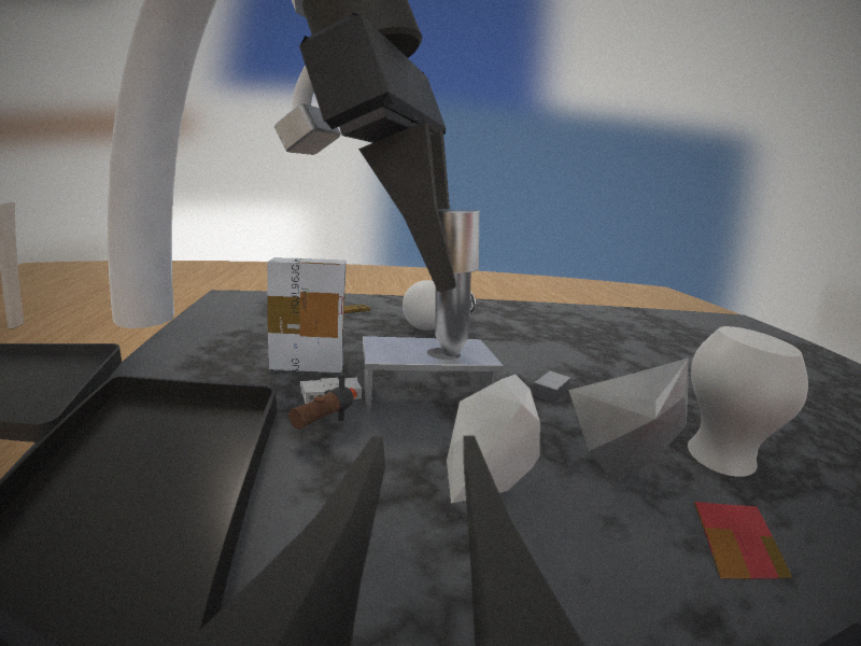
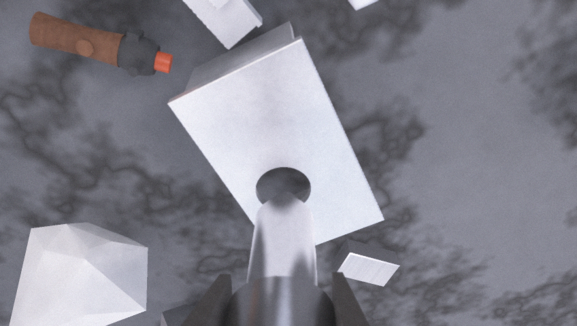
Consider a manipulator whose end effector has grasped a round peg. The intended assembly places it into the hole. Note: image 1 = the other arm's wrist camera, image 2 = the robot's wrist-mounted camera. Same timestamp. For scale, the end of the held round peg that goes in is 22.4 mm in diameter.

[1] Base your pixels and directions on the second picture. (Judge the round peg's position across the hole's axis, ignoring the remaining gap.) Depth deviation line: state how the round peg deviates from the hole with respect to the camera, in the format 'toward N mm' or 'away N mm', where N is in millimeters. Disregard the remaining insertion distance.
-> away 5 mm

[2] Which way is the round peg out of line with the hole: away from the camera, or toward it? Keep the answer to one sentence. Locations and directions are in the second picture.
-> It is out of line away from the camera.

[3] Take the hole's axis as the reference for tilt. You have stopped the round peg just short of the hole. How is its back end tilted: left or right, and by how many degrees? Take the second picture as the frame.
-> Left, 3°

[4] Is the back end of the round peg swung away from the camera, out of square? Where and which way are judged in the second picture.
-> No

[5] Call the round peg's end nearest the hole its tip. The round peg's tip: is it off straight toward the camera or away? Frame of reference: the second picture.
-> Away, by 4°.
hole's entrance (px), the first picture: (443, 353)
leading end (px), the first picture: (451, 353)
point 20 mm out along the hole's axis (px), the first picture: (446, 324)
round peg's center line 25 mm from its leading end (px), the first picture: (452, 317)
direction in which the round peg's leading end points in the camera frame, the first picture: [0.00, 0.95, 0.32]
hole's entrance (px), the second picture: (283, 190)
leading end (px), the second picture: (285, 201)
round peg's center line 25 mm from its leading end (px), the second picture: (283, 241)
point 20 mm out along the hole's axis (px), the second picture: (285, 223)
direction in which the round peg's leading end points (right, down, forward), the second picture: [0.02, -0.49, 0.87]
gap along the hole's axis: 1 mm
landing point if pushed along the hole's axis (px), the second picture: (285, 200)
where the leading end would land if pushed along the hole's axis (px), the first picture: (451, 354)

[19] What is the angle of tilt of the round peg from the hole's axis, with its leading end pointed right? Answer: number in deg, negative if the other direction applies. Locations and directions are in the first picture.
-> 5

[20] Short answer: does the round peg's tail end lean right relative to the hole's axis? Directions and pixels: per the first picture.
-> no
